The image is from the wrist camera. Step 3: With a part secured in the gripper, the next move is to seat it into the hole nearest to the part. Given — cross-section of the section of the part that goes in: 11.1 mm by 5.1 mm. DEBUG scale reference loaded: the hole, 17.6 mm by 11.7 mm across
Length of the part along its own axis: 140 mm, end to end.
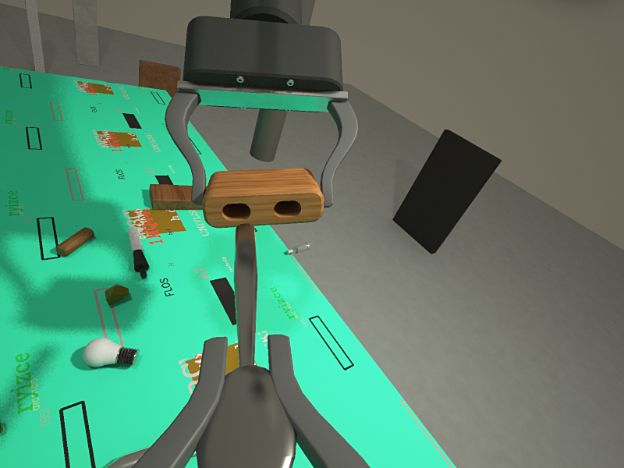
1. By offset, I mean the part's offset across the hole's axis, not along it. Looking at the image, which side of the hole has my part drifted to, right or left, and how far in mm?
Right, 5.6 mm

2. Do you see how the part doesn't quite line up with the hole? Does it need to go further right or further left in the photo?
It needs to go further left.

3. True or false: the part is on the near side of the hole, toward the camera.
False

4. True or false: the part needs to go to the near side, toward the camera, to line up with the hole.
True

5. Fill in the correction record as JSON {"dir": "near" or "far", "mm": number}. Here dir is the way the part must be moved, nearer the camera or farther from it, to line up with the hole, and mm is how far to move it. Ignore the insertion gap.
{"dir": "near", "mm": 2.0}
